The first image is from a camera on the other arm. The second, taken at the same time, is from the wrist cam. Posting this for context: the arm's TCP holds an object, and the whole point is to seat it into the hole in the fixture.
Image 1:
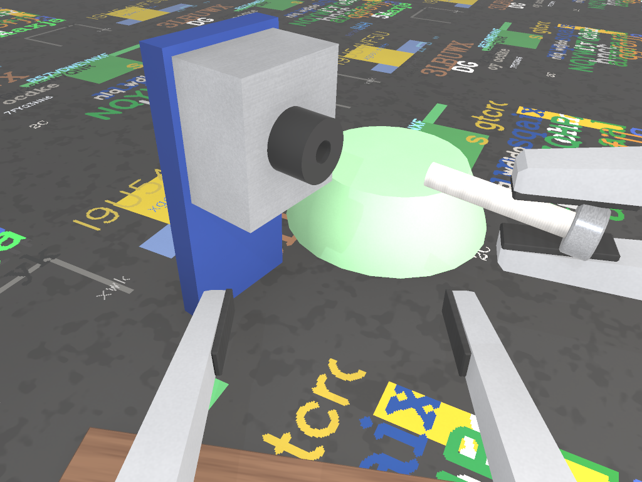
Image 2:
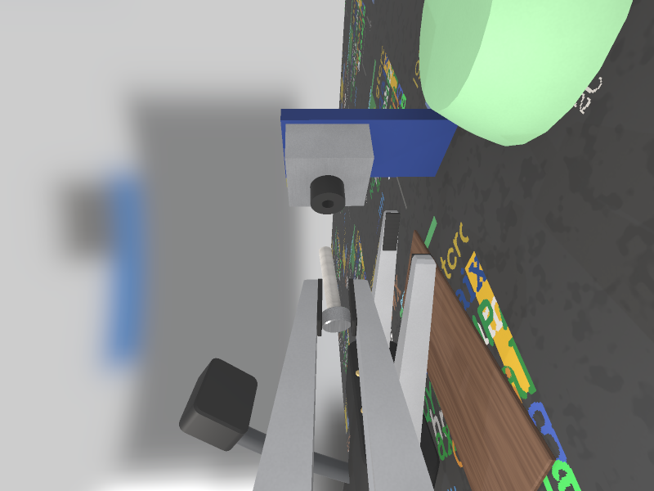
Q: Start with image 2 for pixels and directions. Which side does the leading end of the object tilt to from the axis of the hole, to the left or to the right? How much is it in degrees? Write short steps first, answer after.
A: Leading end at (324,250)
30 mm back along its center line: (333,302)
If it were straight, that would be at (327,305)
The difference has a component of 5.9 px to the right
At about 2.16 px/mm, that's 5.9 / 2.16 = 2.7 mm
Its rear end leans asin(2.7 / 30) = 5° that way, so its leading end points to the left
Final answer: 5° left
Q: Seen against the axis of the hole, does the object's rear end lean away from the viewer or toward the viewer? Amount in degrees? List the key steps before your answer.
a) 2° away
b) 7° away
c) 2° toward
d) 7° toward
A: Leading end at (324,250)
30 mm back along its center line: (333,302)
If it were straight, that would be at (327,305)
The difference has a component of 2.9 px toward the viewer
At about 0.79 px/mm, that's 2.9 / 0.79 = 3.7 mm
Its rear end leans asin(3.7 / 30) = 7° that way, so its leading end points away from the viewer
Final answer: d
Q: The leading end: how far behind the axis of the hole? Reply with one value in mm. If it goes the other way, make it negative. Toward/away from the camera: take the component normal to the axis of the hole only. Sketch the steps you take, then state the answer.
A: Image 2: leading end at (324,250), hole at (328,204)
Image 1: leading end at (429,174), hole at (323,152)
Let g be the gap along the axis, d the offset away from image 2's camera, and s the offset to the right in image 2
s ≈ -2.9 mm
In image 2 it looks 23.3 mm out along the axis: 0.79 g + 0.61 d + 0.01 s = 23.3
In image 1 it looks 27.5 mm out along the axis: 0.85 g - 0.43 d + 0.31 s = 27.5
Solving: g = 31.9 mm, d = -3.0 mm
Final answer: -3.0
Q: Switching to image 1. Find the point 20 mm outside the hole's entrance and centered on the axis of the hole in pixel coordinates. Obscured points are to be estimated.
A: (382,174)
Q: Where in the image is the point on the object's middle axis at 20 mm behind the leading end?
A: (504,201)
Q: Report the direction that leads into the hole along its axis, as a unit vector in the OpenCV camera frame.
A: [-0.80, -0.38, 0.47]
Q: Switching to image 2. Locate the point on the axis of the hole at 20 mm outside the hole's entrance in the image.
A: (329,233)
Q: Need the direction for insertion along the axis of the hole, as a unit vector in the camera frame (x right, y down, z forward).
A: [-0.04, -0.86, 0.51]
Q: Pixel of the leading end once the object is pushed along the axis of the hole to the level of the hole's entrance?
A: (322,200)
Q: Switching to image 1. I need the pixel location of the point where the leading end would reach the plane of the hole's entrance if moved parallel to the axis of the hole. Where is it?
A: (329,138)
